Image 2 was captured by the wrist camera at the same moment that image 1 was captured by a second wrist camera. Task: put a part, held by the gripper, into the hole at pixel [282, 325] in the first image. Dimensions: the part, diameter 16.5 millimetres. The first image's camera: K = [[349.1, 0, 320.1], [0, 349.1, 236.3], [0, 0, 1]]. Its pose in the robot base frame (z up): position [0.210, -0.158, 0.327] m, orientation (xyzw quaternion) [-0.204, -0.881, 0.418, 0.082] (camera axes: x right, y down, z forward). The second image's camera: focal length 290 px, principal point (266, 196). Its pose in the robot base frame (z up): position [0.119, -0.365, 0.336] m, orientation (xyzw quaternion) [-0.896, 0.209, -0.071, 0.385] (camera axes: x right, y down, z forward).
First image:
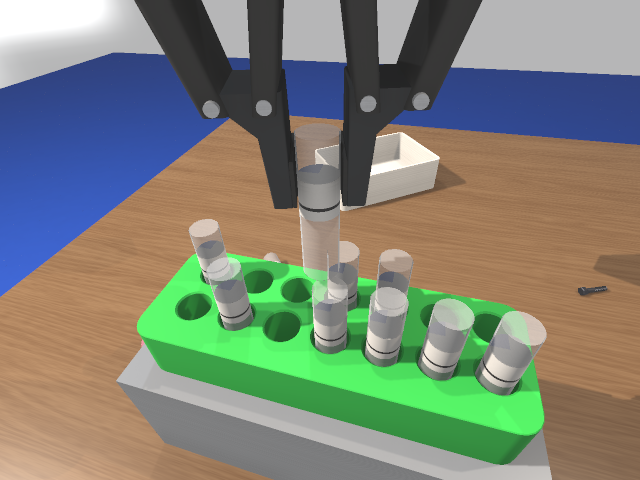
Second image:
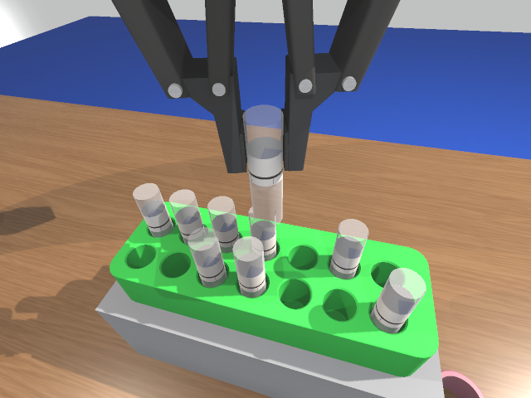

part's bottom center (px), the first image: (321, 269)
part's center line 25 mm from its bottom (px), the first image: (320, 225)
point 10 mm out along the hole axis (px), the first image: (280, 313)
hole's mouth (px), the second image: (302, 256)
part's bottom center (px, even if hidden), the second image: (268, 217)
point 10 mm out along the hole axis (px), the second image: (303, 247)
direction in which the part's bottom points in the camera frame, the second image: [0.04, 0.69, 0.72]
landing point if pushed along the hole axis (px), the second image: (269, 258)
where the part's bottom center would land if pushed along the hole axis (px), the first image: (323, 323)

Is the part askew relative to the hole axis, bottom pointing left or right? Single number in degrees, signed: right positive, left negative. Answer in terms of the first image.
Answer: -0.5

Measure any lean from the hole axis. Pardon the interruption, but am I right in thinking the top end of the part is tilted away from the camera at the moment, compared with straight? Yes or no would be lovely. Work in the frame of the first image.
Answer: Yes

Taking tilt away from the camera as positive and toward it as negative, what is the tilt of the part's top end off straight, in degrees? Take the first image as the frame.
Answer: +2.3°

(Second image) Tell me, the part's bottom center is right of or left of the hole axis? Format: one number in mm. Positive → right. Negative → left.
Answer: -22.0

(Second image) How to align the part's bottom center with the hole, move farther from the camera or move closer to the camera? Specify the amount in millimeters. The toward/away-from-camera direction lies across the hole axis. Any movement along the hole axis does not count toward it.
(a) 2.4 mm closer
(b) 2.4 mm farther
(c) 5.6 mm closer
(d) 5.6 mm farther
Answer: b

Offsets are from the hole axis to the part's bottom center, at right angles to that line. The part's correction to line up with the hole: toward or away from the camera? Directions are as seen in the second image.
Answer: Away

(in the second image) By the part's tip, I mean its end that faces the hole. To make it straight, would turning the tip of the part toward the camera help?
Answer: Yes
